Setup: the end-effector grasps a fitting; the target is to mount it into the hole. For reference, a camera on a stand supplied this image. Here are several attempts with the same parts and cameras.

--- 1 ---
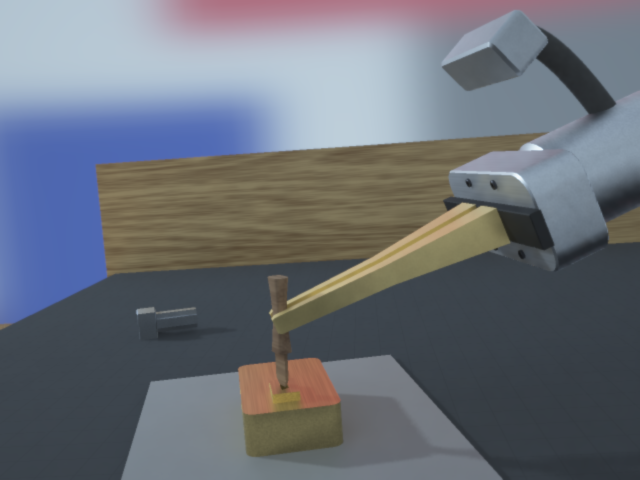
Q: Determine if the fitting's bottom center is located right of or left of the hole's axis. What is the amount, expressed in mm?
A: 0 mm
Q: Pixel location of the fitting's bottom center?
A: [283, 385]
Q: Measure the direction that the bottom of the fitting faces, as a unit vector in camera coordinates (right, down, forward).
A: [0.05, 0.99, 0.11]

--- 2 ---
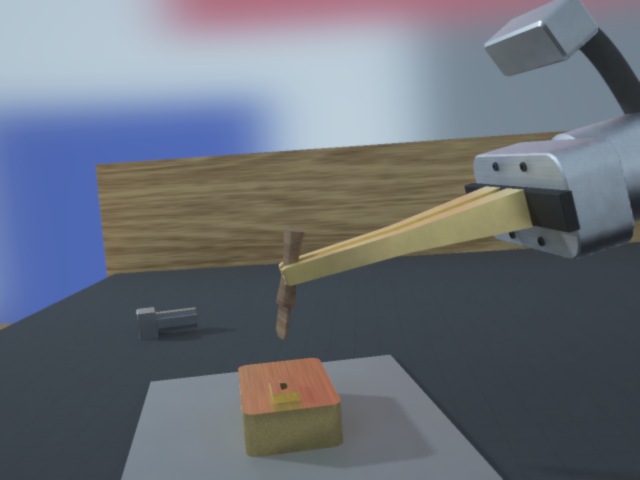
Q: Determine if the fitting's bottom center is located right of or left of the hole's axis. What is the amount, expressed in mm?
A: 1 mm right
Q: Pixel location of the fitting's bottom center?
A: [281, 338]
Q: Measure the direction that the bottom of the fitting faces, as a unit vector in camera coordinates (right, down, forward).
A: [-0.12, 0.98, 0.17]

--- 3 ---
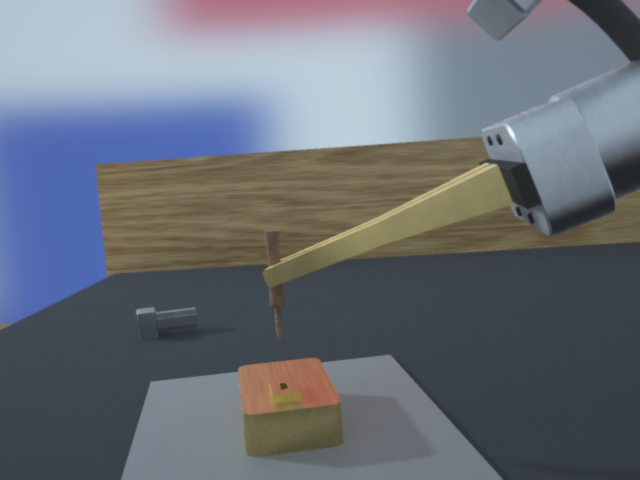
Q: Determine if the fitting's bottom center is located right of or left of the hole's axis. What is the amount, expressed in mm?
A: 0 mm
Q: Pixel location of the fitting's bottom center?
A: [280, 339]
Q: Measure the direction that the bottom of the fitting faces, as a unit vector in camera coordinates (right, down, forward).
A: [0.07, 0.99, 0.11]

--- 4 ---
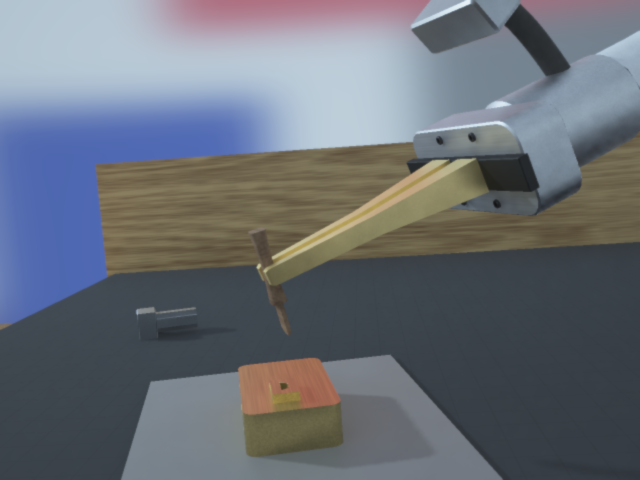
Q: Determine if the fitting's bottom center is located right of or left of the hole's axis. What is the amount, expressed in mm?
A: 4 mm right
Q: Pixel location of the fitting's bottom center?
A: [288, 333]
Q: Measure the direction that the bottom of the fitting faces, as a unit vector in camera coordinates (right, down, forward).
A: [0.27, 0.94, 0.19]

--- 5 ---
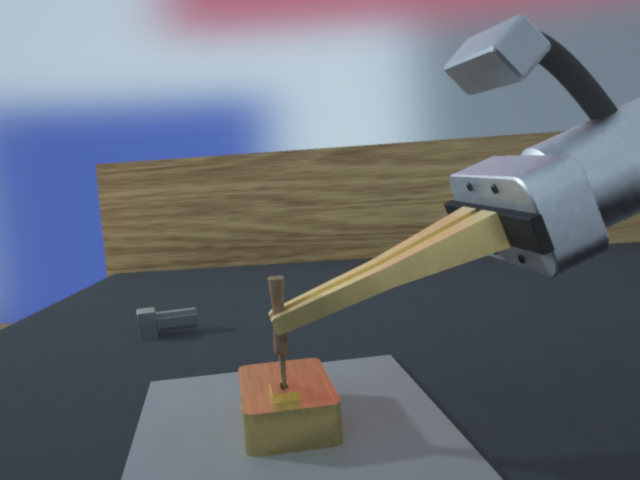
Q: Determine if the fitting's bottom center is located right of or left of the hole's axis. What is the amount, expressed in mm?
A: 0 mm
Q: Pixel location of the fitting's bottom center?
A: [284, 385]
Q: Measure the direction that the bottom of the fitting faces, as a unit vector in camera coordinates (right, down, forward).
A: [0.07, 0.99, 0.11]

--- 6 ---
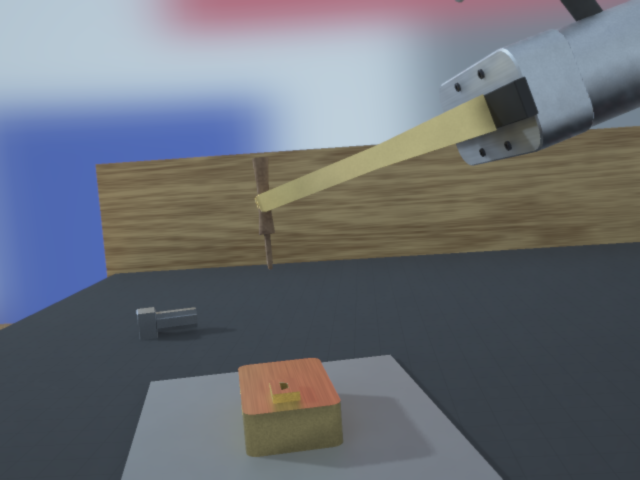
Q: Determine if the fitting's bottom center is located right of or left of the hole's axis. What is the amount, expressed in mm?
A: 2 mm left
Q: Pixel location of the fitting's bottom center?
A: [270, 269]
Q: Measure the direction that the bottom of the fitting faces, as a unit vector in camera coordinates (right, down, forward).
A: [0.09, 1.00, -0.01]

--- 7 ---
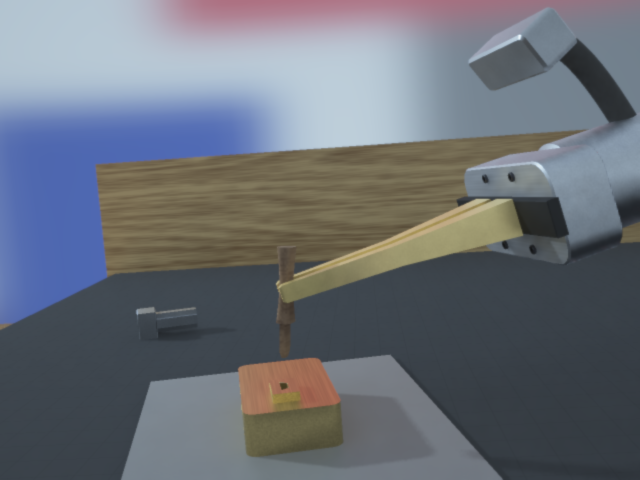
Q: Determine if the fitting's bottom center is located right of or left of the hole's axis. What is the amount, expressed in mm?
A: 2 mm right
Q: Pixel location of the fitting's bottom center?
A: [285, 356]
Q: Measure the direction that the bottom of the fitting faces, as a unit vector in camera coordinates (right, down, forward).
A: [-0.02, 1.00, 0.05]

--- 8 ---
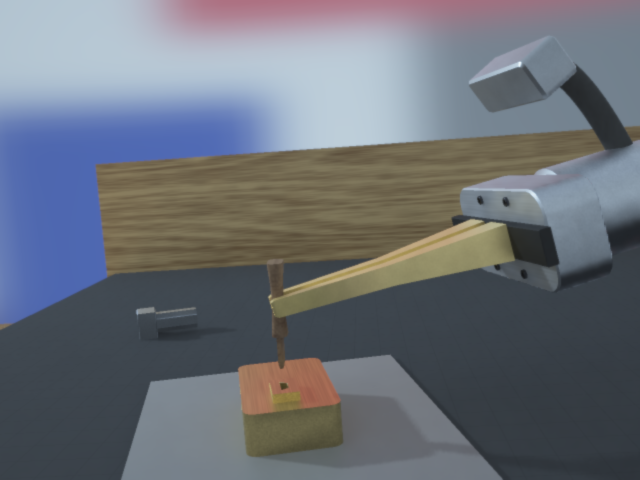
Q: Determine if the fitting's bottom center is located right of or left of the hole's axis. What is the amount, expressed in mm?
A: 0 mm
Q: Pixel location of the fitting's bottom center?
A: [282, 367]
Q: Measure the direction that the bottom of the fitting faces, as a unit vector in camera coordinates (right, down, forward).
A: [0.06, 0.98, 0.18]
